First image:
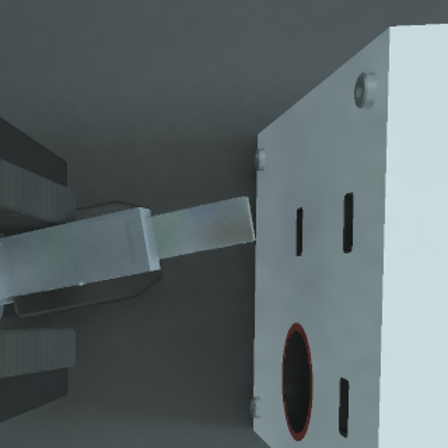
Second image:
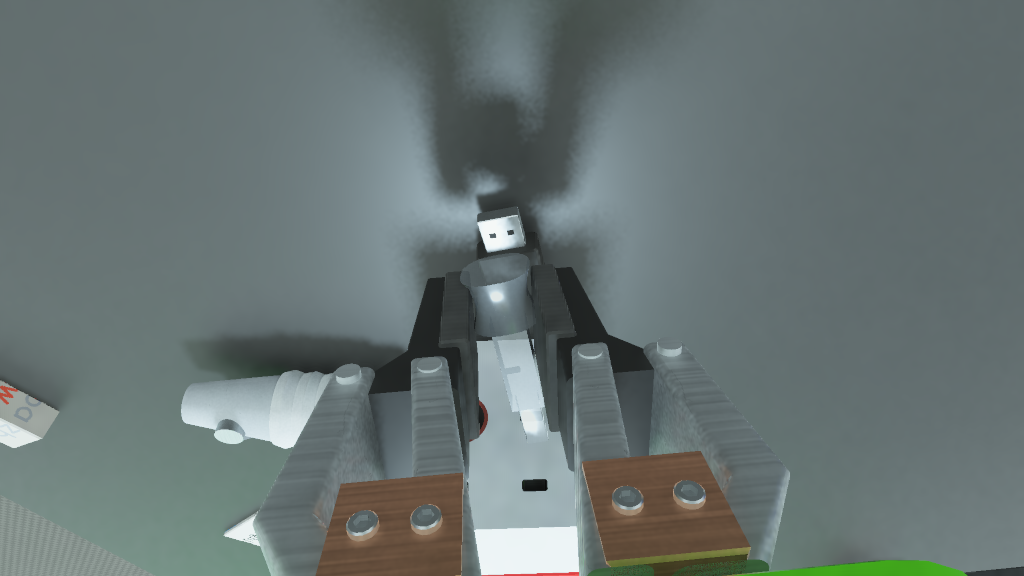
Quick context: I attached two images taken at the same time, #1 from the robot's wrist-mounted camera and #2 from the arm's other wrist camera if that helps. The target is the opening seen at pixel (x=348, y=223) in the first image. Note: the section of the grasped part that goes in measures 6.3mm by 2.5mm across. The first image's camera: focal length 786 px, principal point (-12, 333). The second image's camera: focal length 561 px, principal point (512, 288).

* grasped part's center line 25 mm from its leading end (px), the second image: (520, 371)
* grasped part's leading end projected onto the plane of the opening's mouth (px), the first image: (326, 216)
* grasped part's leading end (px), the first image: (250, 218)
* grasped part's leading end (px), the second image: (537, 439)
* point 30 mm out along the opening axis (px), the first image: (106, 227)

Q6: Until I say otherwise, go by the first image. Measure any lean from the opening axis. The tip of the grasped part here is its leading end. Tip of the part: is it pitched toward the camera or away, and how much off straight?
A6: Toward, 17°

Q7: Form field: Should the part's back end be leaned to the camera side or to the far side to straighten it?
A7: The back end should be leaned 17° to the camera side.
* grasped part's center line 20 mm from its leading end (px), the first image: (112, 246)

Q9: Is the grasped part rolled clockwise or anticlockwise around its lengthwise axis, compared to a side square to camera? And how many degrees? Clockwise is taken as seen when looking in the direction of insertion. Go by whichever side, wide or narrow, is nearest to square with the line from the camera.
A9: 3° anticlockwise

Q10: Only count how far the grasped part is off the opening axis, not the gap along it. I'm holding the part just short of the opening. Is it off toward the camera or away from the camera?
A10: It's off away from the camera.
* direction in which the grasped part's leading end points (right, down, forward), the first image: [0.89, -0.15, -0.43]
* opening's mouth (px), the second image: (534, 485)
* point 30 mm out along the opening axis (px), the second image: (534, 431)

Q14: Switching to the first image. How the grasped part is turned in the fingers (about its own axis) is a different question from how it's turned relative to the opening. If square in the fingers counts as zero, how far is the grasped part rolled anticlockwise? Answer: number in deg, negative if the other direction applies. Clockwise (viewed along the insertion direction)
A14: -5
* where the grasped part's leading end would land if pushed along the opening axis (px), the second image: (537, 456)

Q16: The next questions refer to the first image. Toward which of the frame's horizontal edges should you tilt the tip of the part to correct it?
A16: Toward the bottom edge

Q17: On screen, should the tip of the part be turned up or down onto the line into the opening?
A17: down

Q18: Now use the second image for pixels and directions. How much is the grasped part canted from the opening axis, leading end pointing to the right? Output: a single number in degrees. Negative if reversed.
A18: 11
